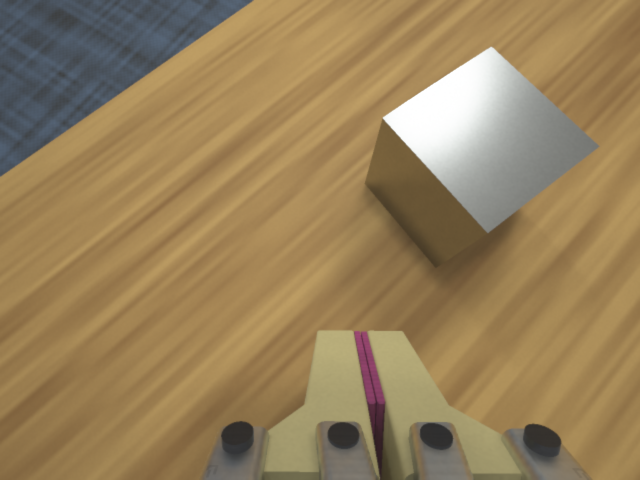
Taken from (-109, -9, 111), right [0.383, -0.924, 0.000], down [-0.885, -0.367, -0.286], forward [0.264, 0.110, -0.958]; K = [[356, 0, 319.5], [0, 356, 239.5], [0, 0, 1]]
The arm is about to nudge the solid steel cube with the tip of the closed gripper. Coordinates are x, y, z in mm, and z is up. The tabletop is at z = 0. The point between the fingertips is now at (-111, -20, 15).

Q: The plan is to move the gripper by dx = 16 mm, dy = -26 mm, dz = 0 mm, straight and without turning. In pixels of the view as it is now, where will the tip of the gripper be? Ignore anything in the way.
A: (476, 350)

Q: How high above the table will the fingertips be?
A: 15 mm

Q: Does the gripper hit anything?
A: No.

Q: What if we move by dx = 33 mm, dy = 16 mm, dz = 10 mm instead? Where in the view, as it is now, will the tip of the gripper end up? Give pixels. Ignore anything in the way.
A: (351, 221)
